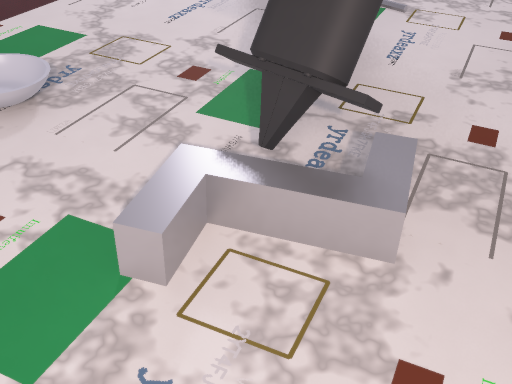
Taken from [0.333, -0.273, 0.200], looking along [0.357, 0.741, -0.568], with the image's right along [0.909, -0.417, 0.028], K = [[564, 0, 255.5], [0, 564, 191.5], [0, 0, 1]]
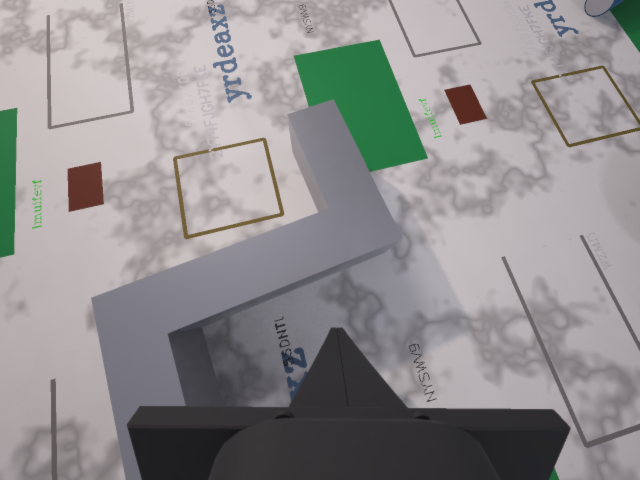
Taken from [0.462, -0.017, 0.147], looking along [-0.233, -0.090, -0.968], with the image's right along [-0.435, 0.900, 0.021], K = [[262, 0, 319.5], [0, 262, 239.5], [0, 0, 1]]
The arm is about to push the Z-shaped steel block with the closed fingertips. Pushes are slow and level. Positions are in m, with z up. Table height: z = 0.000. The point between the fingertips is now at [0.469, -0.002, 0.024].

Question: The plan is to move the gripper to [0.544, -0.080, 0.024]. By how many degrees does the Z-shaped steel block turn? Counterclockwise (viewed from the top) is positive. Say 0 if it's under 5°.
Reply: -21
